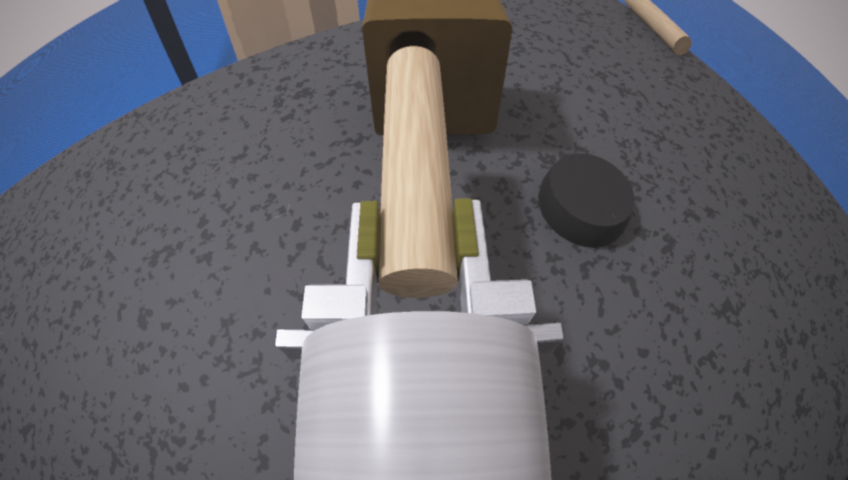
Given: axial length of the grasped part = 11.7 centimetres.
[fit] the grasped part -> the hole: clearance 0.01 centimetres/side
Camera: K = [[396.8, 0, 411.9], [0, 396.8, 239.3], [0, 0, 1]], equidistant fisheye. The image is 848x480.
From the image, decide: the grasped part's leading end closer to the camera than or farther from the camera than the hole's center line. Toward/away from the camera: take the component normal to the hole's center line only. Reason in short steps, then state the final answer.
Tip at (413, 67), hole at (412, 53)
Gap along the axis ≈ 24.3 mm
Pushed straight in, it lands at (412, 44)
Its miss has a component of 8.9 px closer to the camera
Scale that way ≈ 1.47 px/mm
Offset = 8.9 / 1.47 = 6.1 mm
Answer: closer

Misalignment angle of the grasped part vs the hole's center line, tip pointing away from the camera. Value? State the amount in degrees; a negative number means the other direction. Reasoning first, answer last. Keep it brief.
If it were straight, the grasped part would be seen about 34° from end-on
It's seen about 37° from end-on
Its back end leans 37 - 34 = 3° farther from the camera, so its tip points closer to the camera
Answer: -3
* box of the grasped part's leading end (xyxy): [387, 46, 439, 87]
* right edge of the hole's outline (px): (436, 52)
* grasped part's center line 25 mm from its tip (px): (414, 98)
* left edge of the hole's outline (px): (388, 54)
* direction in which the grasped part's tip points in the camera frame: [-0.01, -0.88, 0.47]
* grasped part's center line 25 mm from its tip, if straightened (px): (414, 96)
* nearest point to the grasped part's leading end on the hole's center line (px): (413, 76)
